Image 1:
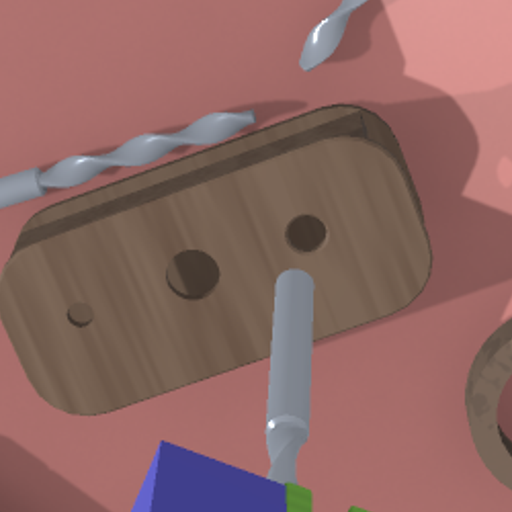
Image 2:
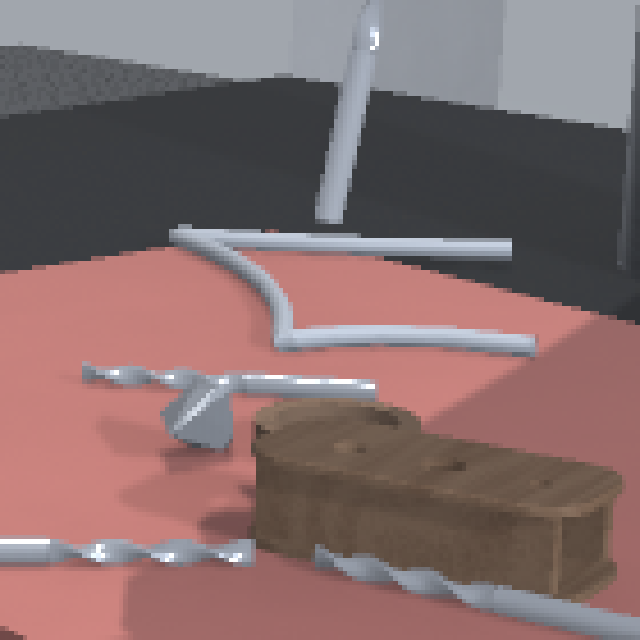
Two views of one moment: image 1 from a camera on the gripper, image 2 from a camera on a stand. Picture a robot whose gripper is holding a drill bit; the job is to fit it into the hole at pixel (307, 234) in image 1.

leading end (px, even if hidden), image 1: (295, 282)
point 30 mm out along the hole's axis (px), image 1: (309, 325)
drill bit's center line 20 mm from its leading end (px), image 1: (289, 394)
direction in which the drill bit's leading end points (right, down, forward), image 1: [0.04, -0.45, 0.89]
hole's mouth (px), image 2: (350, 447)
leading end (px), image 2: (327, 221)
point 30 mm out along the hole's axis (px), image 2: (358, 262)
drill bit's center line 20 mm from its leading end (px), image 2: (355, 90)
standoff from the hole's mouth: 38 mm
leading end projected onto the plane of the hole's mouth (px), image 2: (317, 458)
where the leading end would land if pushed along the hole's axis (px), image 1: (294, 175)
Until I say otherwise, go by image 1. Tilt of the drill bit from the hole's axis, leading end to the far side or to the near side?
near side
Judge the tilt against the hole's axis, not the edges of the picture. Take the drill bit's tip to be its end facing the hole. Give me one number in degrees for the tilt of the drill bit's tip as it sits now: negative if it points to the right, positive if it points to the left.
-2°
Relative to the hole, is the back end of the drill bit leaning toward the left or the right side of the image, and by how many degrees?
Toward the left side, 2 degrees
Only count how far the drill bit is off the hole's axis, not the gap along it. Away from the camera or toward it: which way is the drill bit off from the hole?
toward
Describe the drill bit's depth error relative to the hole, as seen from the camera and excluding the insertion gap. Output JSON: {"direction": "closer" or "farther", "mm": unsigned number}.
{"direction": "closer", "mm": 9}
